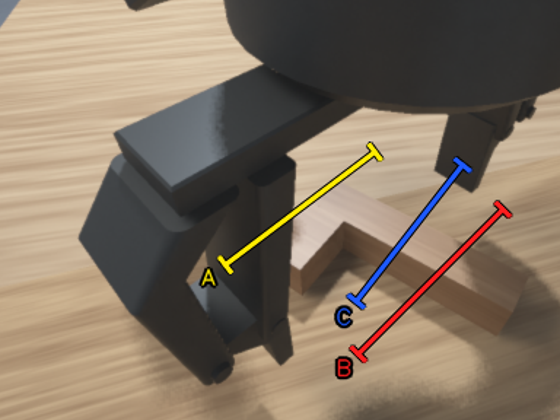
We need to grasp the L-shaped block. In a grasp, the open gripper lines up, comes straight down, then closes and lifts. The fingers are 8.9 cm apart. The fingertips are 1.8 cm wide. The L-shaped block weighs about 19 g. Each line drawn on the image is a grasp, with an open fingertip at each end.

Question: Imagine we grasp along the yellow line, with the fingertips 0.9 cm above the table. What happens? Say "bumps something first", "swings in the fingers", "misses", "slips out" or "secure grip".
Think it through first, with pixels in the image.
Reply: Open fingertips: [225, 264] and [374, 152]
Way in: clear.
The fingers overlap it by 0.9 cm from their tips.
They meet a corner or a slope.
That's too steep for friction to hold.
Answer: slips out
